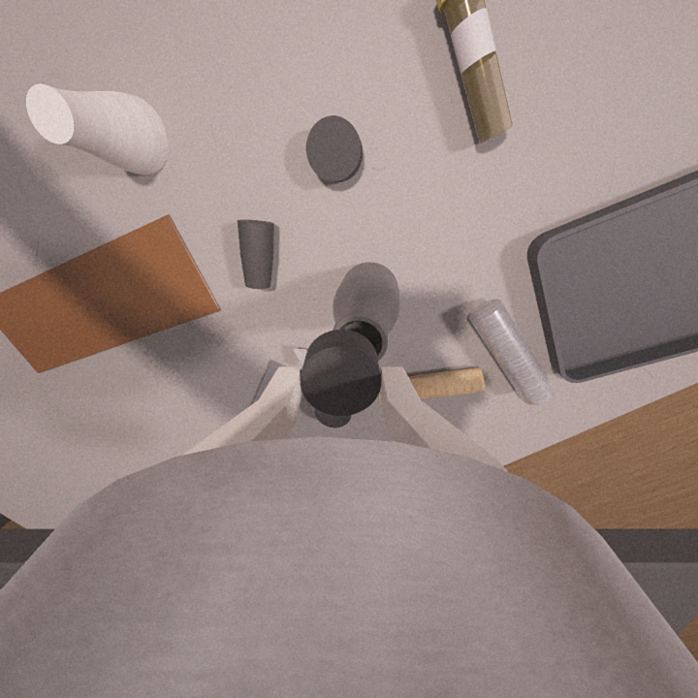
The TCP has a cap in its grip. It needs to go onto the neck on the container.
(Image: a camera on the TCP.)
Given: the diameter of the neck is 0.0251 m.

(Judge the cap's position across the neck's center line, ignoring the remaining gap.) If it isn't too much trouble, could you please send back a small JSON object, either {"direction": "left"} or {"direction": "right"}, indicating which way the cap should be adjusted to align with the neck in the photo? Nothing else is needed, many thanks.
{"direction": "right"}
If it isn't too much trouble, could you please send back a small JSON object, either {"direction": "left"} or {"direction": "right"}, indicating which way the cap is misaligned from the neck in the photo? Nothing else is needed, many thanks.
{"direction": "left"}
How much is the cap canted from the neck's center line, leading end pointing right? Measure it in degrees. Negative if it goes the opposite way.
-6.7
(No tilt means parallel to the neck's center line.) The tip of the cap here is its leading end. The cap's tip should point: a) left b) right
b
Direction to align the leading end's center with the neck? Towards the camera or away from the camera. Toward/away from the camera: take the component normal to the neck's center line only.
Towards
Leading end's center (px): x=341, y=362
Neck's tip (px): x=358, y=342
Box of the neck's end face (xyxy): [331, 316, 386, 367]
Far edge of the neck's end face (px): x=352, y=366
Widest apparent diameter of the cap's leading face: 72 px
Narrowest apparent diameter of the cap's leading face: 63 px
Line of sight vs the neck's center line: 25.4°
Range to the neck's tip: 13.1 cm
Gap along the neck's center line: 12.8 mm
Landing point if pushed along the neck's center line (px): x=345, y=348
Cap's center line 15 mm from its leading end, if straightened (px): x=335, y=382
